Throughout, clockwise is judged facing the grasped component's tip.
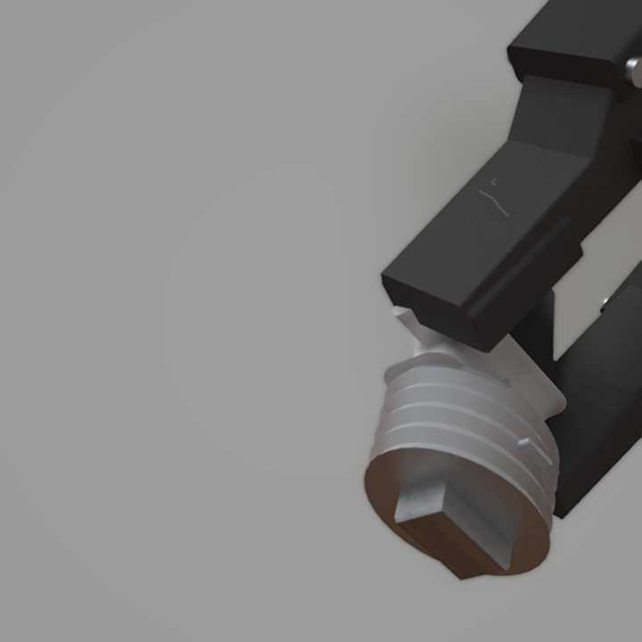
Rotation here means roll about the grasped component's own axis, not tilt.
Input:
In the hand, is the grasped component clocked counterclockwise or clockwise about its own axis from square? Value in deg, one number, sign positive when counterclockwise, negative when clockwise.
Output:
16

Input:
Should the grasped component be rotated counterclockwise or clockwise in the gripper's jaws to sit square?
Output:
clockwise
